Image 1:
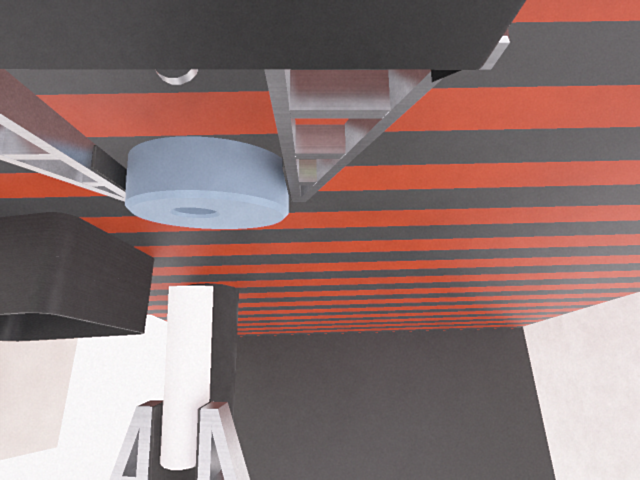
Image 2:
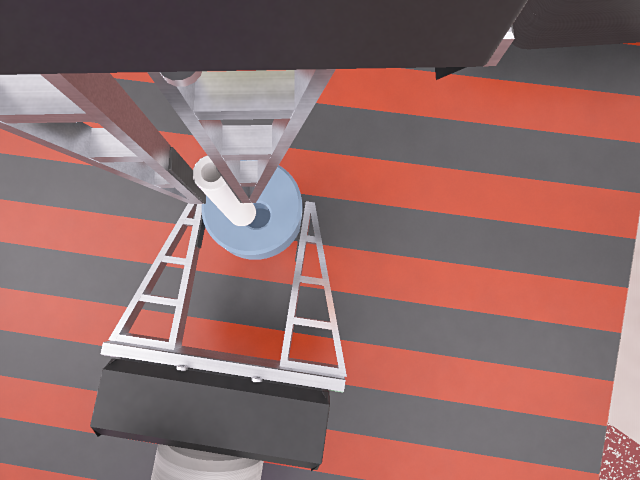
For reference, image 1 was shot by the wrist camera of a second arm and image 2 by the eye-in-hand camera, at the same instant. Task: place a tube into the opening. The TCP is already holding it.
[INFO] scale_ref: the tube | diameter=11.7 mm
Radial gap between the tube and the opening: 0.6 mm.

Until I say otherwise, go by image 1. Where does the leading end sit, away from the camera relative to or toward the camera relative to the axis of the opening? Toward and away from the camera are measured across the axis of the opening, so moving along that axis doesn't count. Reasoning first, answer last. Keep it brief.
Image 1: leading end at (191, 286), opening at (195, 213)
Image 2: leading end at (242, 212), opening at (256, 215)
Let g be the gap along the axis, d the offset away from image 1's camera, and s the offset to the right in image 1
s ≈ -0.2 mm
In image 1 it looks 20.8 mm out along the axis: 0.98 g + 0.21 d = 20.8
In image 2 it looks -4.7 mm across the axis (right is positive): 0.85 d - 0.52 s = -4.7
Solving: g = 22.4 mm, d = -5.7 mm
=> Toward
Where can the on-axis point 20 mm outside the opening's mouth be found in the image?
(192, 279)
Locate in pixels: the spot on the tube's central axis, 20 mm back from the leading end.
(188, 360)
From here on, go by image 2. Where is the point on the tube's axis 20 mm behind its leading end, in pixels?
(230, 198)
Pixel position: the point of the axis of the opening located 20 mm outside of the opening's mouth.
(249, 202)
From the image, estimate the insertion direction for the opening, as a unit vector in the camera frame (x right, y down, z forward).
[0.00, 0.20, 0.98]
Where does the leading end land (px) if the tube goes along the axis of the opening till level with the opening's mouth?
(251, 225)
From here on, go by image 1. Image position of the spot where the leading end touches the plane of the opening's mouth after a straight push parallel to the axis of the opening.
(194, 209)
